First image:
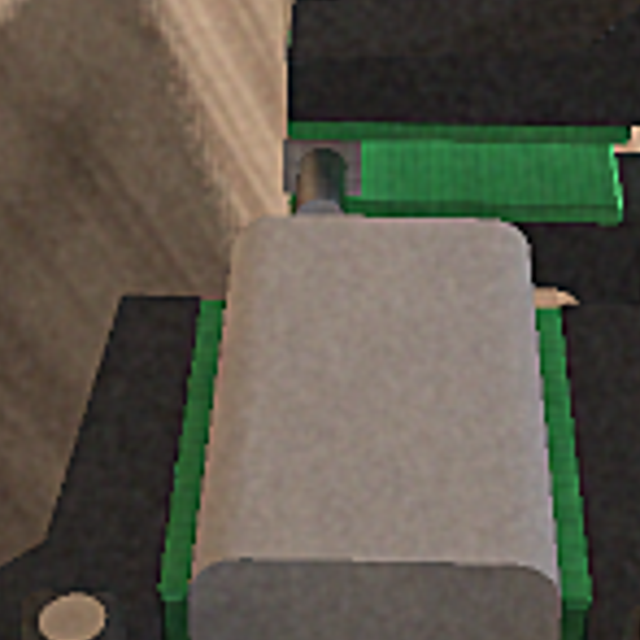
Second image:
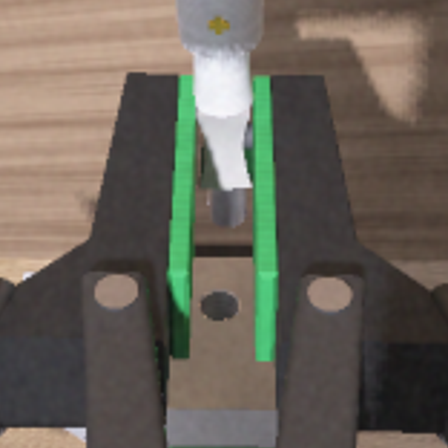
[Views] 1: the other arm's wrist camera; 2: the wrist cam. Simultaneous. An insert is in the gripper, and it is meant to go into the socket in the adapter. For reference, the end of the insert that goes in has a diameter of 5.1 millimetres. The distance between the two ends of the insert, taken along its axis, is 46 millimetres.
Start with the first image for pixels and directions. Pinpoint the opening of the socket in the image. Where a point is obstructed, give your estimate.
(334, 308)
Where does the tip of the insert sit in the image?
(319, 218)
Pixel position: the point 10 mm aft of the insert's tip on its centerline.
(322, 159)
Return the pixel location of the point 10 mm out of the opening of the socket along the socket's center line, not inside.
(337, 243)
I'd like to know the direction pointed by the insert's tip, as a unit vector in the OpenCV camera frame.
[-0.02, 0.56, -0.83]
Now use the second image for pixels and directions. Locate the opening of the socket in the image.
(219, 304)
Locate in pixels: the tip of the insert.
(227, 214)
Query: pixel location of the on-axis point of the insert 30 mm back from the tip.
(220, 37)
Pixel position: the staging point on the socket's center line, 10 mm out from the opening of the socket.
(219, 253)
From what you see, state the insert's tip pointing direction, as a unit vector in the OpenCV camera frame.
[0.03, 0.86, 0.51]
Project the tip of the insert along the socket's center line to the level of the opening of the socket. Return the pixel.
(226, 294)
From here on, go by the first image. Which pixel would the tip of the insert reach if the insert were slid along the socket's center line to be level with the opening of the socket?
(313, 316)
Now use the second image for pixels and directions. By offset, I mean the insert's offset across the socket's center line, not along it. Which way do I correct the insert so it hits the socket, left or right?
left
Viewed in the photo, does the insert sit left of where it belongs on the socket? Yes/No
No
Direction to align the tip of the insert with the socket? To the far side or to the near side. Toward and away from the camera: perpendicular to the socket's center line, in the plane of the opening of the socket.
Near side
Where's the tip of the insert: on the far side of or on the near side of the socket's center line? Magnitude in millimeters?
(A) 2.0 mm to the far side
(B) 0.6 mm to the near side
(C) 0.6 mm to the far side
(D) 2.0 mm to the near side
A
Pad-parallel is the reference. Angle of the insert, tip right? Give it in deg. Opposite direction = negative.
2
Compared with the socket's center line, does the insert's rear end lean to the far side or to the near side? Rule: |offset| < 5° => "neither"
neither
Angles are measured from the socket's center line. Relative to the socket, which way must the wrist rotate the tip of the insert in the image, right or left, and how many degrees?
Left, 2 degrees
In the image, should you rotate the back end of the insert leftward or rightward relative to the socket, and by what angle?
Rightward, 2°
